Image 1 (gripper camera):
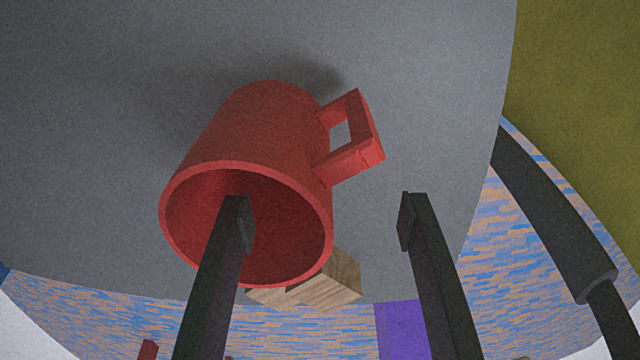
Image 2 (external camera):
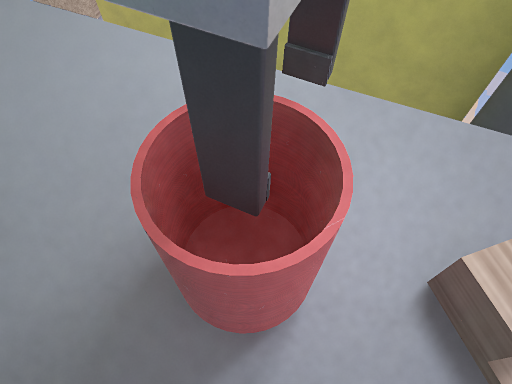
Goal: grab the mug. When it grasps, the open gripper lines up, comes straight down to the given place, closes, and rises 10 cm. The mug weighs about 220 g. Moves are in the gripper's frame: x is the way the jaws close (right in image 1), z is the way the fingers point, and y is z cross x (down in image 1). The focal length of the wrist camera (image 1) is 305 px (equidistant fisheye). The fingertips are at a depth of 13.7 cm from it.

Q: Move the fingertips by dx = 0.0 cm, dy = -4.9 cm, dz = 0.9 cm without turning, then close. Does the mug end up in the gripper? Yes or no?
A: No

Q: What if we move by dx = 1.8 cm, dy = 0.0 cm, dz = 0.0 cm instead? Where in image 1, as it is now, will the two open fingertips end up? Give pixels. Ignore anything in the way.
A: (292, 211) and (436, 208)

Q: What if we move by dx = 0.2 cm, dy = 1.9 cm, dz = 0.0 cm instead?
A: (262, 239) and (396, 237)
